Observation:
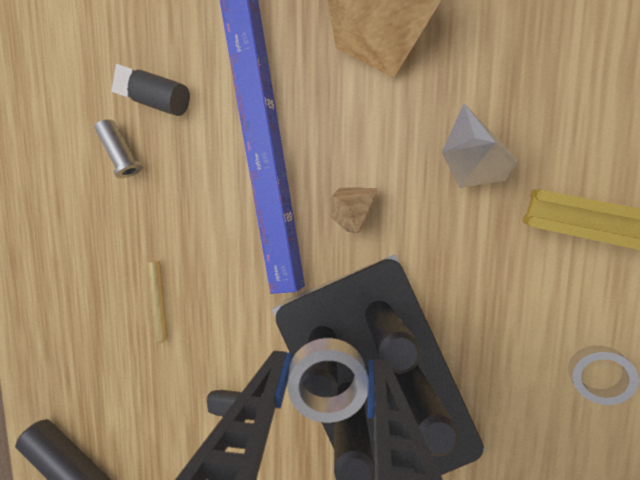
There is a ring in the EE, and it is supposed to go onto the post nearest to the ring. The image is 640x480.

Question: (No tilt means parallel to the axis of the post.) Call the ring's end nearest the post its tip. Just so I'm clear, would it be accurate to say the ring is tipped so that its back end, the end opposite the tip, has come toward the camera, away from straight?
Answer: No

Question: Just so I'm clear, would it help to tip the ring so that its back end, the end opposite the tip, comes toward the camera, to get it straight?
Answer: Yes

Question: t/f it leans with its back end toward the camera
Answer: false

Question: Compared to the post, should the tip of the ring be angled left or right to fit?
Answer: Right.

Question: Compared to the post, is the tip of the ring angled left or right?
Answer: Left.

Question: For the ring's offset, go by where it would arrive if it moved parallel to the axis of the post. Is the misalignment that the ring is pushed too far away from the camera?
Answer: No

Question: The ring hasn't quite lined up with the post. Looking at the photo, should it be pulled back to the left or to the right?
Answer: It should be pulled back to the left.

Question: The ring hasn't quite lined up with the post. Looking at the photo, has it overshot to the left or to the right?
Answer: It has overshot to the right.
